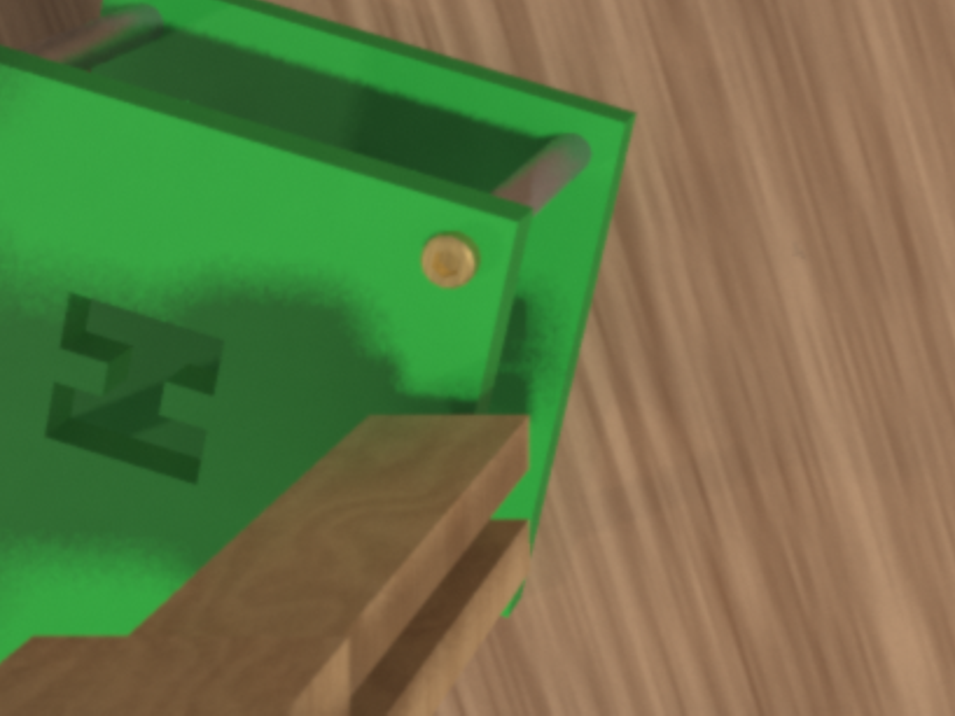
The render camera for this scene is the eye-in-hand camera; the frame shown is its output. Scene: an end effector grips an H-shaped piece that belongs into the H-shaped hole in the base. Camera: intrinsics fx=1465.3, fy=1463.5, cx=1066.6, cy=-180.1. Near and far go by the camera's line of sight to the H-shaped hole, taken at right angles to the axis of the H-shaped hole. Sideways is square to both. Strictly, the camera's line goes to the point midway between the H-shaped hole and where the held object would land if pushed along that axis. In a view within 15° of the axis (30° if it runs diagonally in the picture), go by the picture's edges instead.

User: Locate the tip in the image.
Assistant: x=449, y=493
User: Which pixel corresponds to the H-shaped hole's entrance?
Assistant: x=133, y=389
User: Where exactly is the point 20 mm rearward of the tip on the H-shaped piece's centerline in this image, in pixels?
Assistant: x=351, y=607
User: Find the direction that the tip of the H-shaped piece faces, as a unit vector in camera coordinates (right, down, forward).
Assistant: [0.00, -0.03, 1.00]
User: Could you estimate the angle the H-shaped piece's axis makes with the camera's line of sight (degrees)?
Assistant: 33°
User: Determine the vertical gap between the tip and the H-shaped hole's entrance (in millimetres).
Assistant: 3.6 mm
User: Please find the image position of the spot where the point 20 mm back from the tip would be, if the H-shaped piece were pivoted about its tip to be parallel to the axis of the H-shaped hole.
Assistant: x=332, y=634
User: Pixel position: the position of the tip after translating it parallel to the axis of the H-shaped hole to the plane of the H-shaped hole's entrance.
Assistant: x=467, y=472
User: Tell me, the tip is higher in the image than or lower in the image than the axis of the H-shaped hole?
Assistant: lower
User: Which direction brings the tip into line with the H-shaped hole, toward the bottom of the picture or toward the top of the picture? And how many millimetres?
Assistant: up, 29.4 mm
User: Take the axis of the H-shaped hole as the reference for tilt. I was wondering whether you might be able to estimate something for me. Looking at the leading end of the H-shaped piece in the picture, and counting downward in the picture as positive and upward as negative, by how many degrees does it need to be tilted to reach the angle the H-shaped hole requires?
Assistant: -2°
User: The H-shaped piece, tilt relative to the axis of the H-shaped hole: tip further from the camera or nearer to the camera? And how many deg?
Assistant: further, 9°
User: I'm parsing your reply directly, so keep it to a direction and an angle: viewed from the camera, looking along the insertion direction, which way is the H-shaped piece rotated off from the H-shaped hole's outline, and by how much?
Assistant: counterclockwise 16°
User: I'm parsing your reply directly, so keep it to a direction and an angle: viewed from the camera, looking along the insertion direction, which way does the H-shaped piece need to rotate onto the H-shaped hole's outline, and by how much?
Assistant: clockwise 16°
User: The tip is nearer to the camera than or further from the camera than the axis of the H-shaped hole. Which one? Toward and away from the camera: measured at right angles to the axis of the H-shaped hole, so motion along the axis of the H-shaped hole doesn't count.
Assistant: nearer
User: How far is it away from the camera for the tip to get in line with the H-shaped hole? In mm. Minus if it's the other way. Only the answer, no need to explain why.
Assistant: 20.7
